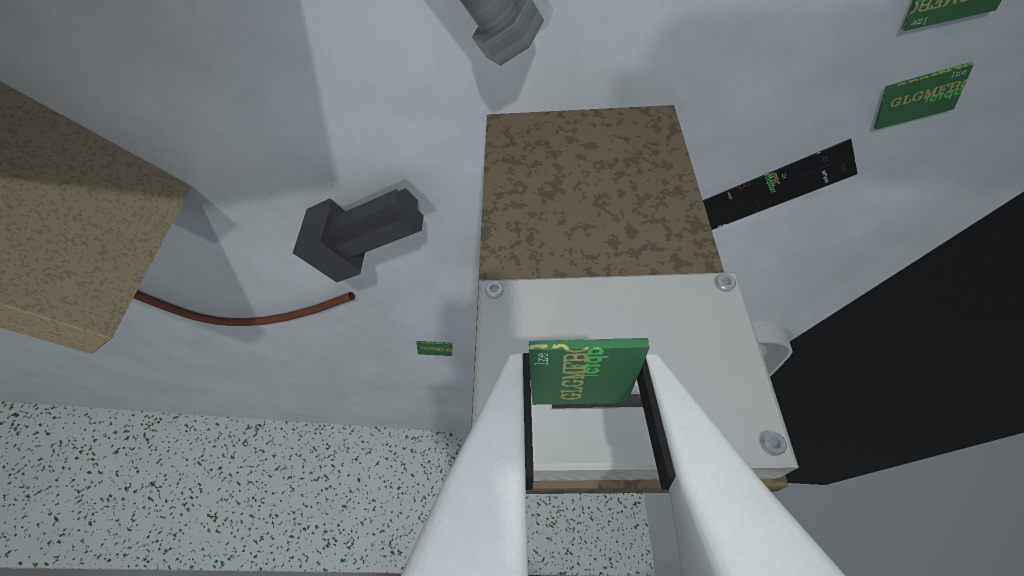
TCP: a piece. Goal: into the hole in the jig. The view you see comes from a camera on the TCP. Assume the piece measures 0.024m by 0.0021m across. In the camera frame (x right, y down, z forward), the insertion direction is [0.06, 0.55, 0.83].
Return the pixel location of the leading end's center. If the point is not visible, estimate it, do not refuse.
x=579, y=400
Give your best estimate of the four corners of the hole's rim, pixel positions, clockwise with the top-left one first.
x=551, y=394, x=642, y=393, x=645, y=406, x=552, y=407
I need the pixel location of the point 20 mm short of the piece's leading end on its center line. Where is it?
x=584, y=368
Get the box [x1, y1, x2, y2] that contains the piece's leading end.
[532, 395, 627, 405]
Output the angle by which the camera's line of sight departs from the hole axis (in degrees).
21°
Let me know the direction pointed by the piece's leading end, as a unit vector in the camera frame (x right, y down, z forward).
[0.06, 0.55, 0.83]
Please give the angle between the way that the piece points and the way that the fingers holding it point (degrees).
78°
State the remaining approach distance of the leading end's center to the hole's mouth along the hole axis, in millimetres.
11 mm
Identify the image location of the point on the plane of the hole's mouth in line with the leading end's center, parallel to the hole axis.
x=576, y=414
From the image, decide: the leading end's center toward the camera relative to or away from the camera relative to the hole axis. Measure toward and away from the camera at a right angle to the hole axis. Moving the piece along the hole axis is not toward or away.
toward
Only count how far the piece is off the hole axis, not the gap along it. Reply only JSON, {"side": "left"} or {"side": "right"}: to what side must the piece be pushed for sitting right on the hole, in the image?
{"side": "right"}
